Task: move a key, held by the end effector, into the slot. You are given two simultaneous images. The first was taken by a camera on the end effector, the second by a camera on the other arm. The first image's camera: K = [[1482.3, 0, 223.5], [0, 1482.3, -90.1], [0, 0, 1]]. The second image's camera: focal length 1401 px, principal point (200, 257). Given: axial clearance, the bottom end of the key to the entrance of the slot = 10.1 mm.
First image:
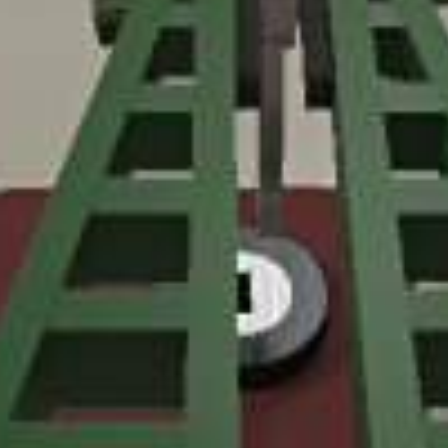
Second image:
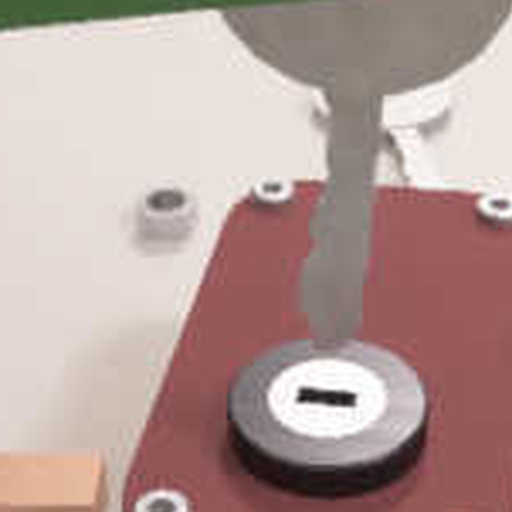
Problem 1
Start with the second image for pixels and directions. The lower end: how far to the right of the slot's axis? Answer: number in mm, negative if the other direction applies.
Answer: 0.0
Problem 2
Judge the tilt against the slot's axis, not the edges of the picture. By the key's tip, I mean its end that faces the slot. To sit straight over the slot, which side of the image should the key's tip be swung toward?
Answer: Right
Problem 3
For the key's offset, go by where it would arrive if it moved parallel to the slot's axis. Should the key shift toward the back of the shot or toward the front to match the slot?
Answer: Toward the back
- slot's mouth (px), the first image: (239, 292)
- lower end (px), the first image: (269, 230)
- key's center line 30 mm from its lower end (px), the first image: (273, 18)
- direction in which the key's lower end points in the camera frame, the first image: [0.00, 0.86, 0.52]
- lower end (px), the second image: (326, 343)
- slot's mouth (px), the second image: (327, 397)
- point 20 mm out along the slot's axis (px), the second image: (325, 244)
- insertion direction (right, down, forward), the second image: [0.06, 0.82, 0.57]
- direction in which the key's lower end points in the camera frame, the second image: [-0.02, 0.81, 0.59]
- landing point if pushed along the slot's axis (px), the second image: (326, 419)
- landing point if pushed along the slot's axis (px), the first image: (268, 288)
